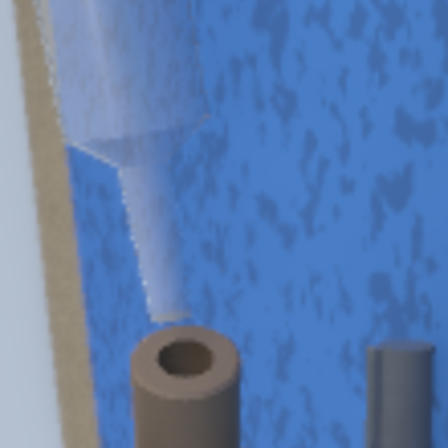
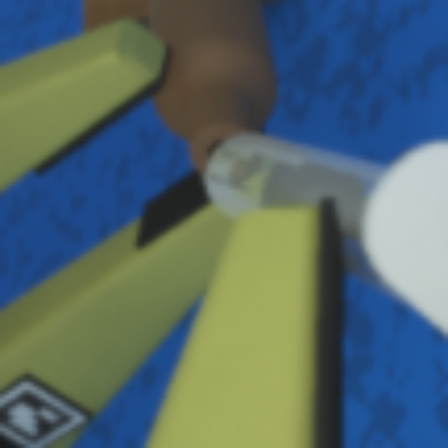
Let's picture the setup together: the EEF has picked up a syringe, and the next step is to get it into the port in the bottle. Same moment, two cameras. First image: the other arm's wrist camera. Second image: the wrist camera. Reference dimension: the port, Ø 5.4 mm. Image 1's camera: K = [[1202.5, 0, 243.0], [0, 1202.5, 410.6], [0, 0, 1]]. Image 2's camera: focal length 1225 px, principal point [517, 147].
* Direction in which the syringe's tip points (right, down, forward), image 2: [-0.47, -0.08, 0.88]
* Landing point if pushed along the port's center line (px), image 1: [173, 359]
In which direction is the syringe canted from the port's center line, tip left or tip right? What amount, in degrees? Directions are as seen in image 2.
Left, 14 degrees
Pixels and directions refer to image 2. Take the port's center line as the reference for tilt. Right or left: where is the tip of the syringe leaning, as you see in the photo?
left
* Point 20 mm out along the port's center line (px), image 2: [232, 220]
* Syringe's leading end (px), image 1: [171, 316]
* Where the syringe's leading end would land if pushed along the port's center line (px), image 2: [218, 149]
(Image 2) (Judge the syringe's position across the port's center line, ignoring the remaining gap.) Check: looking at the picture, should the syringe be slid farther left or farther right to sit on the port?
Farther right
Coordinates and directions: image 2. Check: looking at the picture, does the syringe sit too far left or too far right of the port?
Too far left
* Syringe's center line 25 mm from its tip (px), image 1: [119, 34]
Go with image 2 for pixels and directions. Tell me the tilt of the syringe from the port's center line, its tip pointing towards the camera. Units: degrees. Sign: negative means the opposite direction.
-23
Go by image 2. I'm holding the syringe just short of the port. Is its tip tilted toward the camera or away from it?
Away from the camera.
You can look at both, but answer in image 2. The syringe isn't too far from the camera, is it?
No, it isn't.
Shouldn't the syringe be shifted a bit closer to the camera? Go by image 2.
No
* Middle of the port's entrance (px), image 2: [223, 154]
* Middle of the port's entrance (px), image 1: [185, 358]
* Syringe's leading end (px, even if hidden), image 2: [220, 165]
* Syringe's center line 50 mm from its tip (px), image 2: [325, 204]
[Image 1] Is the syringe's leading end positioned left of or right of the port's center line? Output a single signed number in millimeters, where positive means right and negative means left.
-1
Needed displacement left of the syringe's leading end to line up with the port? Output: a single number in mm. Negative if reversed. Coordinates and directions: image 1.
-1
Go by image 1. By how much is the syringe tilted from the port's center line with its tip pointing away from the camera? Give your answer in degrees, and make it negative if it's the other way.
-25
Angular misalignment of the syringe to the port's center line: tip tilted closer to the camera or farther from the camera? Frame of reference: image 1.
Closer
